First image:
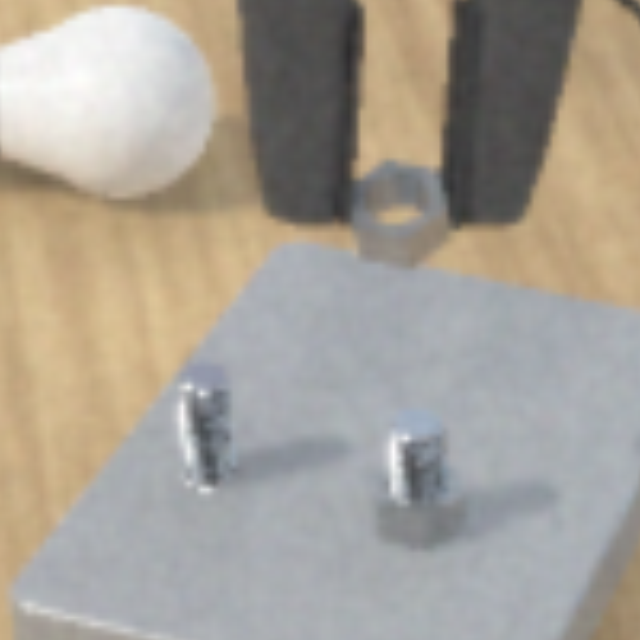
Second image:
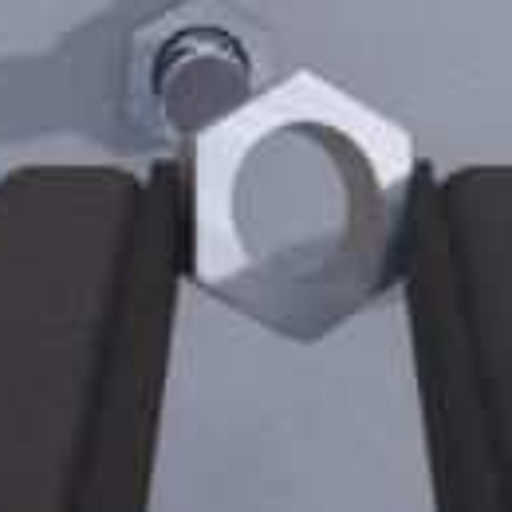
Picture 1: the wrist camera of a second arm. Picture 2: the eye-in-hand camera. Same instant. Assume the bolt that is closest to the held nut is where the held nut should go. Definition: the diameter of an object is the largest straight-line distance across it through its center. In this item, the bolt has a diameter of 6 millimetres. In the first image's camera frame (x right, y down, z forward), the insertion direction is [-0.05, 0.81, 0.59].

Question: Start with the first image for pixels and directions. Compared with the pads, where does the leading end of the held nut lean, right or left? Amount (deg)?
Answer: Can't tell exactly from this view: somewhere between 1 degree right and 32 degrees right. I'd look again from closer, or from another side.
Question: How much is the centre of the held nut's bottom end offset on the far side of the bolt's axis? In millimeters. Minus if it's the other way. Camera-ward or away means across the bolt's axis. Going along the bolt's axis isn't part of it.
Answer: -0.4
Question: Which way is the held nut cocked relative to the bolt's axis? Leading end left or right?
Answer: right
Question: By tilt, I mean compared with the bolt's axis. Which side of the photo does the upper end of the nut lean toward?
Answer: The left.
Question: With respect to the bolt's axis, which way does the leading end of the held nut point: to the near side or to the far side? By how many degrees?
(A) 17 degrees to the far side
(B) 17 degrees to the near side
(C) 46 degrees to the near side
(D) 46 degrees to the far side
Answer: A
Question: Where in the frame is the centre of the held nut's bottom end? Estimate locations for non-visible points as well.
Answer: (401, 232)
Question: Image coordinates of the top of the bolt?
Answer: (417, 423)
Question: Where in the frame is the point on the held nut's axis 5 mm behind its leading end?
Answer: (396, 199)
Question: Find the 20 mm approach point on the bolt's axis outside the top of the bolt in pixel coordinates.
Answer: (421, 264)
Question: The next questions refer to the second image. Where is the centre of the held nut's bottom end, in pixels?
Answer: (276, 204)
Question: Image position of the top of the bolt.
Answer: (206, 99)
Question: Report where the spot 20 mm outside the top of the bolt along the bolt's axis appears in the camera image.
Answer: (224, 182)
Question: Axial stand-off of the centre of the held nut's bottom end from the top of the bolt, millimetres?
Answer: 24.1 mm
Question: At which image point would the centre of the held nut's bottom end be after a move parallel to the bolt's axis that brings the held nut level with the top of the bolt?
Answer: (240, 99)
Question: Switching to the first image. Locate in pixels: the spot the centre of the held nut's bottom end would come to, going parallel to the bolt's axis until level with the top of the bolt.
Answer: (398, 425)
